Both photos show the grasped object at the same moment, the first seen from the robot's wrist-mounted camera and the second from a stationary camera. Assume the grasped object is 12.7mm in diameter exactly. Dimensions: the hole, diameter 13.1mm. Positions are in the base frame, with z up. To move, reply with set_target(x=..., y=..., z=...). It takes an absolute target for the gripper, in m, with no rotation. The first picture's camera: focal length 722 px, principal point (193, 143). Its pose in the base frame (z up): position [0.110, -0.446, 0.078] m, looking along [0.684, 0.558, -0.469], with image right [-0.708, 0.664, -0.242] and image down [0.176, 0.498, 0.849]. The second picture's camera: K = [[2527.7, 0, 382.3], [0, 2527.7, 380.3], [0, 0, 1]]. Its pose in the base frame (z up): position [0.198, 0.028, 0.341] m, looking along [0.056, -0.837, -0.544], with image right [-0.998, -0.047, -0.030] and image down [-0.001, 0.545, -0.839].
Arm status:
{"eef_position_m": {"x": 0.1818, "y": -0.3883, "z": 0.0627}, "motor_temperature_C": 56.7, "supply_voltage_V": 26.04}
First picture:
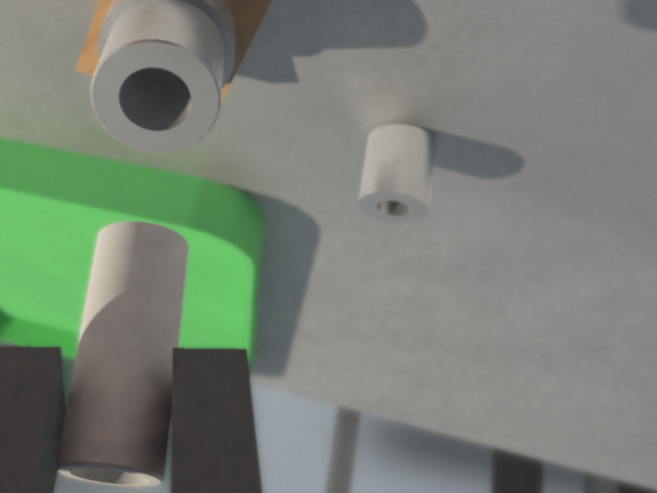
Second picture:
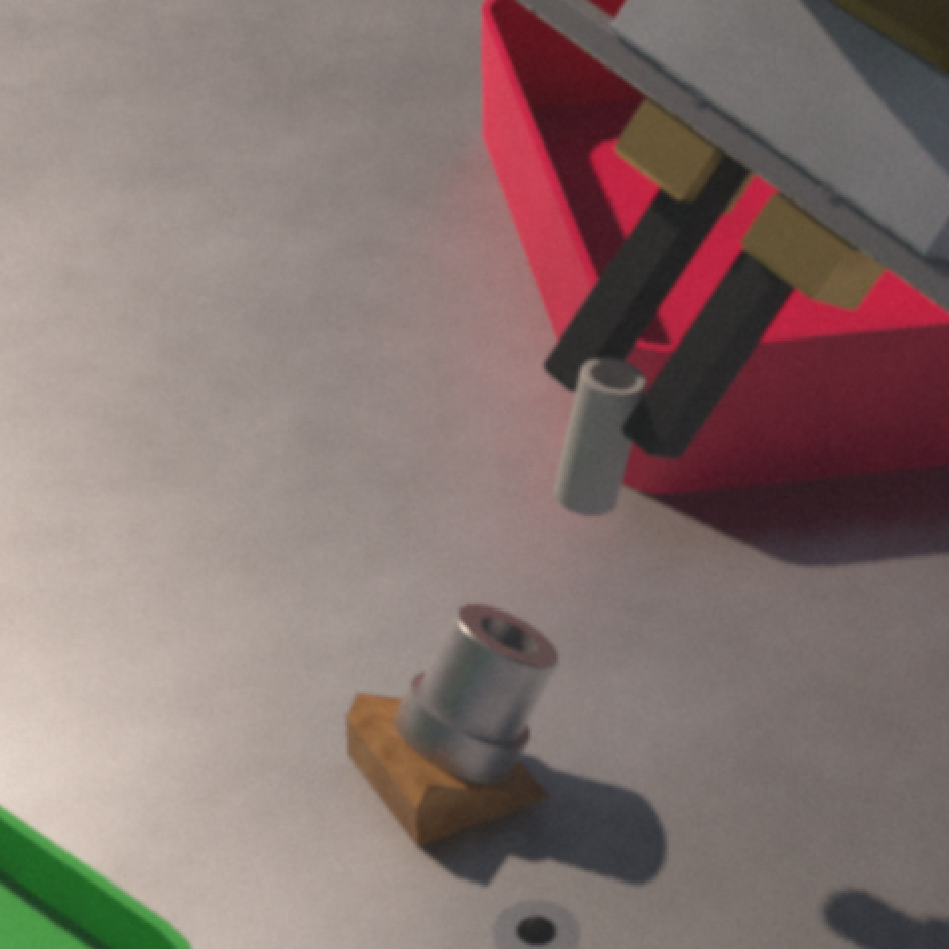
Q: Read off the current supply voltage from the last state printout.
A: 26.04 V
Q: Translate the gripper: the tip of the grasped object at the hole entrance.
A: set_target(x=0.1972, y=-0.3832, z=0.0310)
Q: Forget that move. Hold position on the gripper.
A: set_target(x=0.1818, y=-0.3883, z=0.0627)
